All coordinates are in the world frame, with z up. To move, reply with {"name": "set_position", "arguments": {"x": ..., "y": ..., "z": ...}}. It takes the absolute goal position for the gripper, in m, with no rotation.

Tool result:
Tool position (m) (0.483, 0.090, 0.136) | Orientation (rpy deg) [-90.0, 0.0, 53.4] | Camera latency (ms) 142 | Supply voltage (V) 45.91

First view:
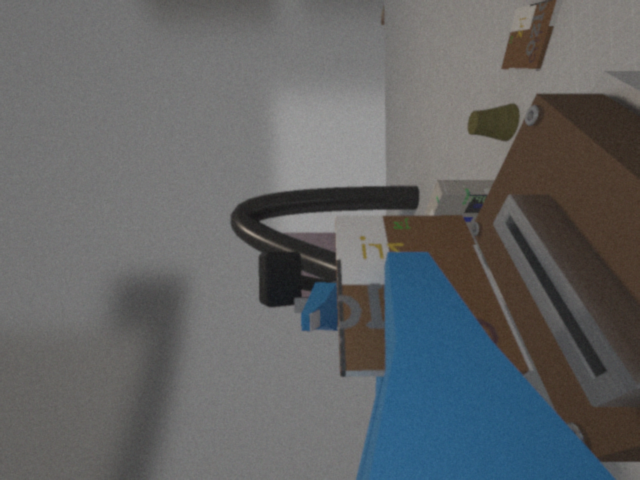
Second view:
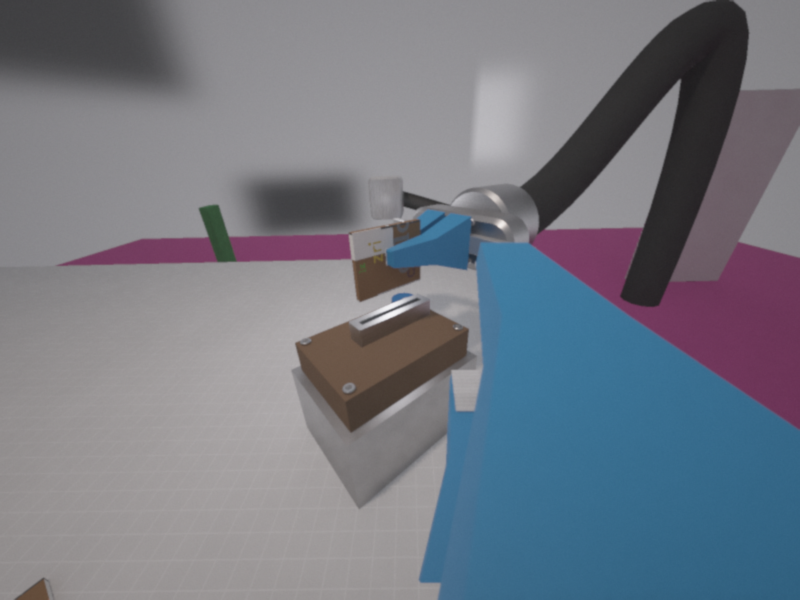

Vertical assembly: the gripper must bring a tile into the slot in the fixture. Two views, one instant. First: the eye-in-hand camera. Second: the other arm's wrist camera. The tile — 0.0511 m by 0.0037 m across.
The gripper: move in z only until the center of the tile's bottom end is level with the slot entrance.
{"name": "set_position", "arguments": {"x": 0.483, "y": 0.090, "z": 0.120}}
